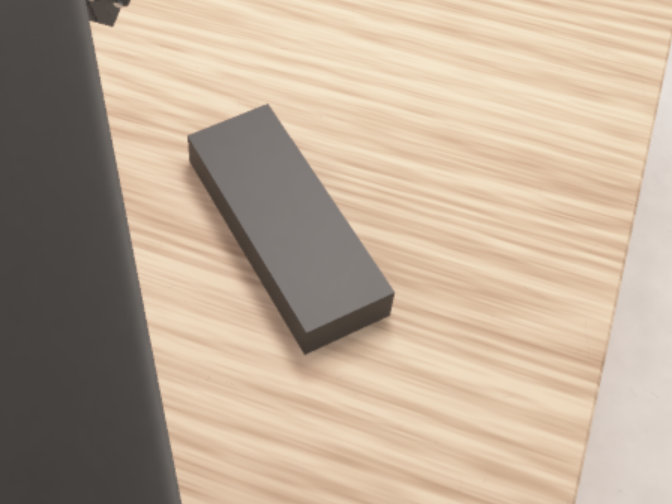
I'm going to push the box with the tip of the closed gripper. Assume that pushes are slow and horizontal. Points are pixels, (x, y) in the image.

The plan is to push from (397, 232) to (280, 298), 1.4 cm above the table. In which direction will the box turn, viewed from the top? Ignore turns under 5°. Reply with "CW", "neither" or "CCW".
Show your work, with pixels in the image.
In the image, it goes mostly left.
The center of mass is at (285, 222).
The push's line passes below the center of mass.
Pushing left, below the center of mass, turns it clockwise.
Answer: CW
